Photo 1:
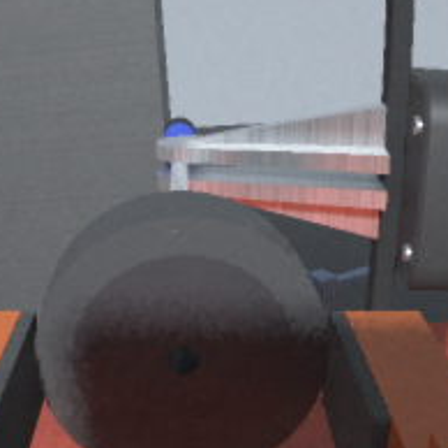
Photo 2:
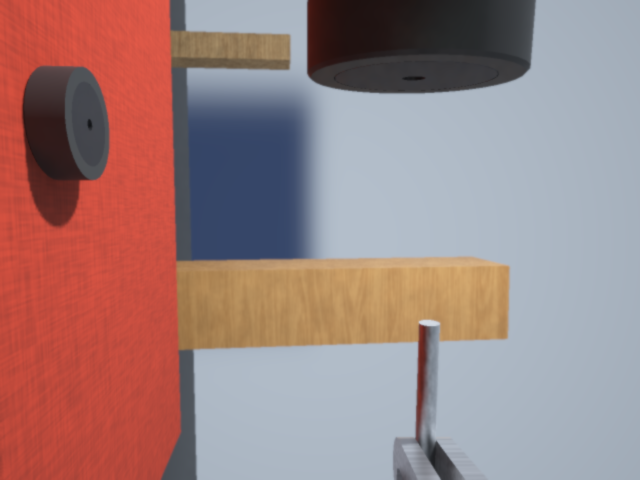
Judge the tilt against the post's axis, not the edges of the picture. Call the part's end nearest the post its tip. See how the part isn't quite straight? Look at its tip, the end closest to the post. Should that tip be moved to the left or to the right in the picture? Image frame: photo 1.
Right

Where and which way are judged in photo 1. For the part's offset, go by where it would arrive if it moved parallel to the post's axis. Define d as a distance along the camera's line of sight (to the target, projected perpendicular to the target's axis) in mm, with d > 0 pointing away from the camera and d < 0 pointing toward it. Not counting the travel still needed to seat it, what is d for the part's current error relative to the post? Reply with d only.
5
